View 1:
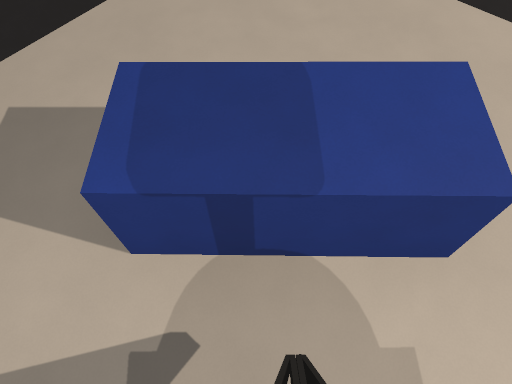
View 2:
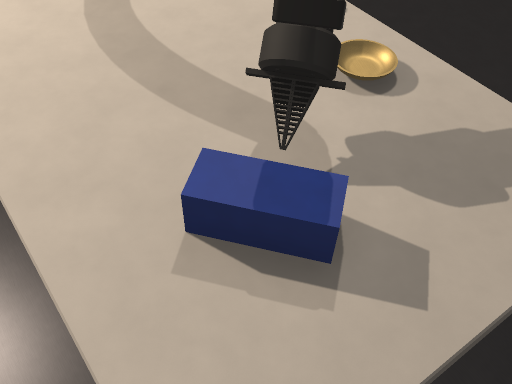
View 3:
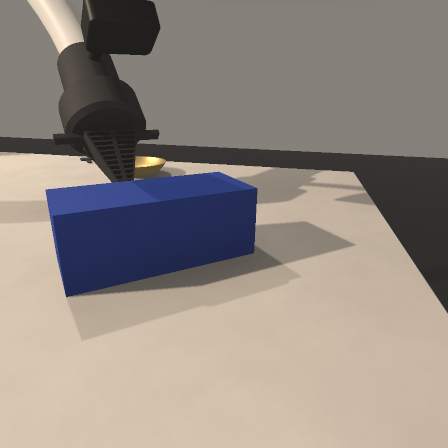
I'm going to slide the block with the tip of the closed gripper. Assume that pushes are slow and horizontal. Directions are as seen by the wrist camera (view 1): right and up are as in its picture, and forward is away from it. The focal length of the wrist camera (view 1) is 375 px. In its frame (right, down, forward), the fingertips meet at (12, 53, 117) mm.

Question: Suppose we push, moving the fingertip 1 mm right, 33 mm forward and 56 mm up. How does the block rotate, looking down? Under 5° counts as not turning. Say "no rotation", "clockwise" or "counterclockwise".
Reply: no rotation

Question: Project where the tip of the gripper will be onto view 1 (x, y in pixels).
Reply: (289, 183)

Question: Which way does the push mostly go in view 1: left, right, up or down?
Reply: up

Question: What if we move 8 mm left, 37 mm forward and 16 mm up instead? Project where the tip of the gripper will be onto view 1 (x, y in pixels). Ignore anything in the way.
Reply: (266, 281)

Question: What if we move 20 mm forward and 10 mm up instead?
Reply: (289, 309)

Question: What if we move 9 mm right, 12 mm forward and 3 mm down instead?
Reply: (316, 355)
